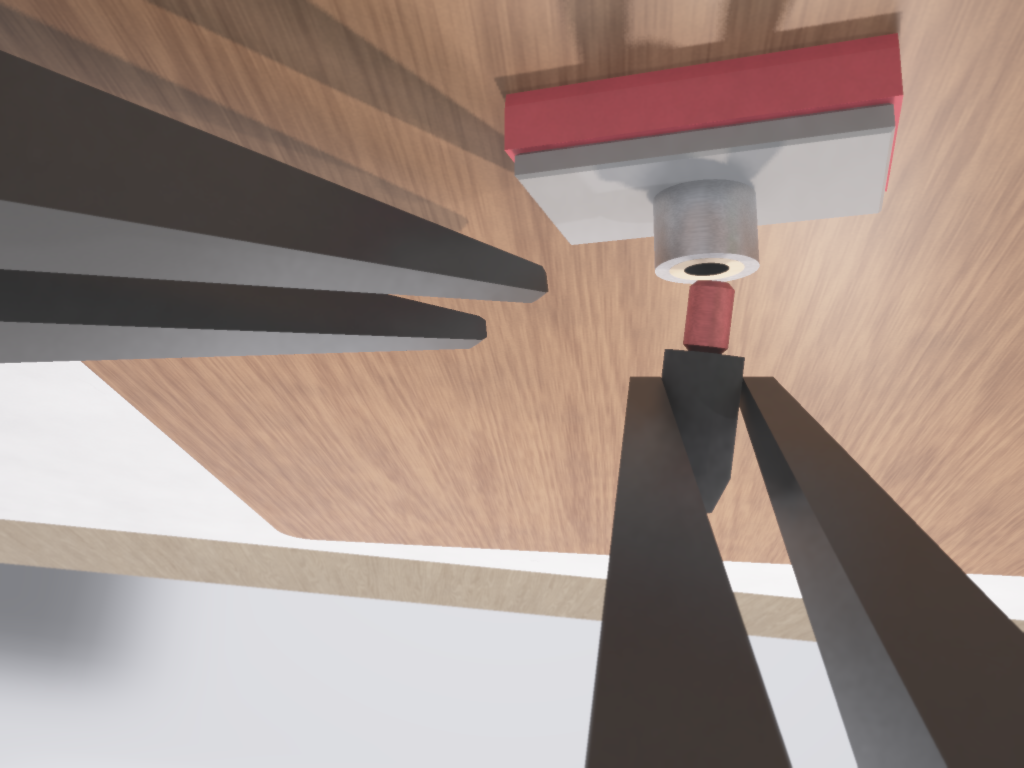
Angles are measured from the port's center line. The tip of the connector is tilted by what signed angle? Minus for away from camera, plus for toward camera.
+11°
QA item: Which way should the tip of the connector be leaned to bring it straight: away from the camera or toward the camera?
The tip should be leaned 11° away from the camera.
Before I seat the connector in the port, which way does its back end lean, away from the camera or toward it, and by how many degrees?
Away from the camera, by 11 degrees.
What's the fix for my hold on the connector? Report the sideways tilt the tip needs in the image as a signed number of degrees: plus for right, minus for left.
-9°
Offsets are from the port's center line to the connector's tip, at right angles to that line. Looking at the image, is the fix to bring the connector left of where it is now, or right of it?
The fix is to bring it left.
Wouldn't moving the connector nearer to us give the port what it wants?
No
